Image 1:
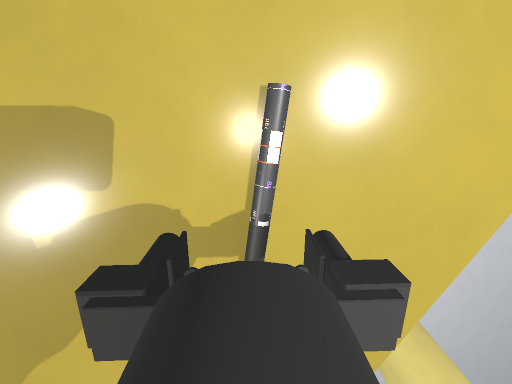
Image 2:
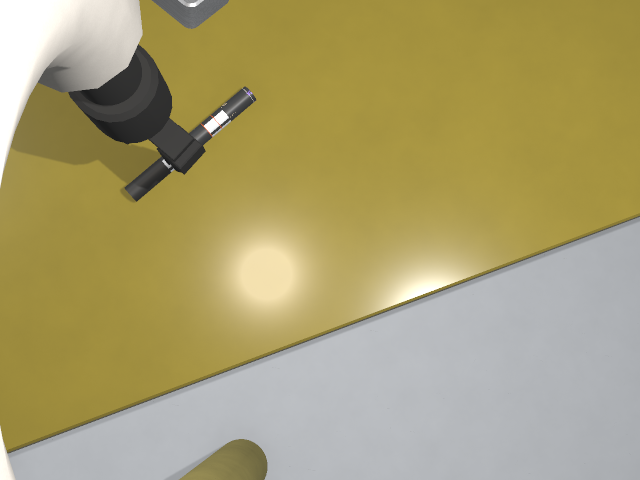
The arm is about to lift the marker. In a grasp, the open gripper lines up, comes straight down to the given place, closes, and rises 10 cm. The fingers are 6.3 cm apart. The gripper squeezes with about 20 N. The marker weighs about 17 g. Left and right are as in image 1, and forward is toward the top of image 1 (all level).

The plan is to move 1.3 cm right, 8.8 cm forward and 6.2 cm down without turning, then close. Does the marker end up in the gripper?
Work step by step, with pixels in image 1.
Open fingertips: [217, 88] and [309, 88]
Their height above the table: 0.6 cm
Way in: clear.
The fingers overlap it by 1.0 cm from their tips.
Width at the pads: 1.5 cm
Once gripped, the pads press on it head-on.
Weight: about 17 g
Center of mass: [265, 185], 6.5 cm horizontally from the middle of where it's gripped
The pads can hold that.
Answer: Yes
